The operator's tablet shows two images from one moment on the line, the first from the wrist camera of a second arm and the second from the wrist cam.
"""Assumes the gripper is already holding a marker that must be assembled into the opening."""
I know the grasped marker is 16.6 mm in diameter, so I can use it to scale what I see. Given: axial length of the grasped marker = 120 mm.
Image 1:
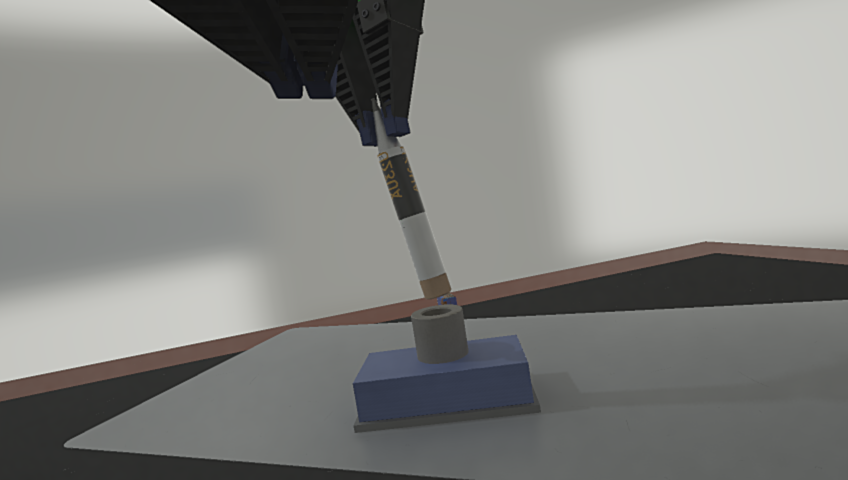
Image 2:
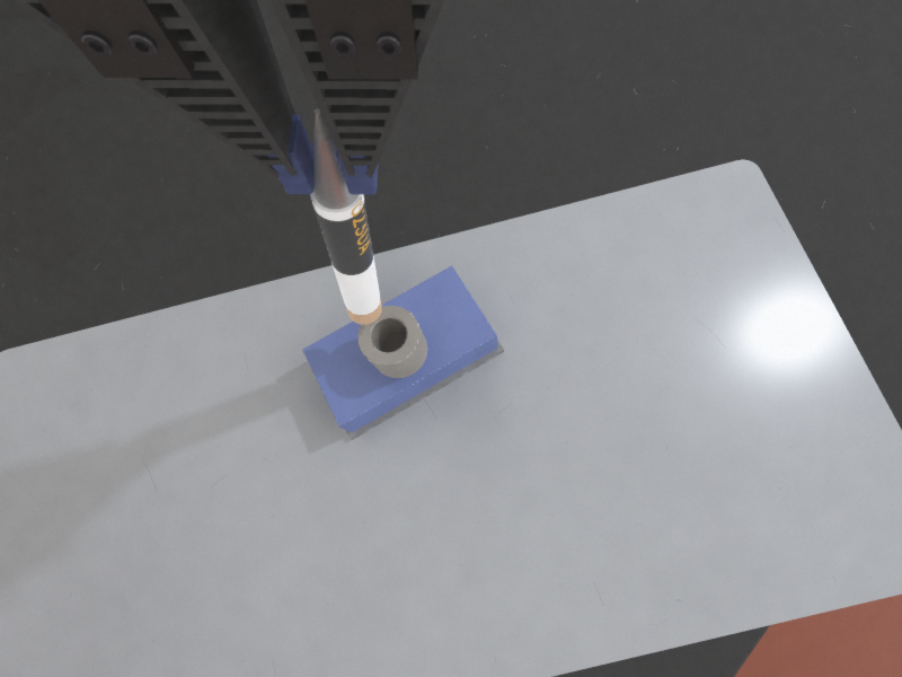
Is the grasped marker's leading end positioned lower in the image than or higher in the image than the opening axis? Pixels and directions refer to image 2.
higher
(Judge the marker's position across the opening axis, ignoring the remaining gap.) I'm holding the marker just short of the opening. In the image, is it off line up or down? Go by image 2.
up
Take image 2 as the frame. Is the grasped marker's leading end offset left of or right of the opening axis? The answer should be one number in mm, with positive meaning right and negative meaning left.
-9.3
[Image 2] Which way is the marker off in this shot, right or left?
It's off to the left.
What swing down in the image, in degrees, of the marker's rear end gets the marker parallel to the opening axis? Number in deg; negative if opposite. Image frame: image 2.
+4
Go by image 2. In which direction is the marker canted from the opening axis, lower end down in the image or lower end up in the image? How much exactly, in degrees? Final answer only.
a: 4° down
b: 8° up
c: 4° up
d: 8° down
a
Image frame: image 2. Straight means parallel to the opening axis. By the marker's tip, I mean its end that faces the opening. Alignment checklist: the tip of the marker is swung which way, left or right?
left
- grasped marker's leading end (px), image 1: [438, 295]
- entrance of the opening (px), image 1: [436, 311]
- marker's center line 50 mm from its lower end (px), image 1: [411, 213]
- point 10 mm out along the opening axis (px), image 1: [434, 295]
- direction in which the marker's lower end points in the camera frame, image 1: [0.32, 0.95, 0.04]
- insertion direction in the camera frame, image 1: [0.15, 0.99, 0.08]
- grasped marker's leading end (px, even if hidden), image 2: [364, 309]
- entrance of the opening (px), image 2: [388, 334]
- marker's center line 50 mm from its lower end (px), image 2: [351, 254]
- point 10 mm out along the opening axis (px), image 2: [383, 327]
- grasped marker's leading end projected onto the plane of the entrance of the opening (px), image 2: [371, 318]
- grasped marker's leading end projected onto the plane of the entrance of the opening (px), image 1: [441, 315]
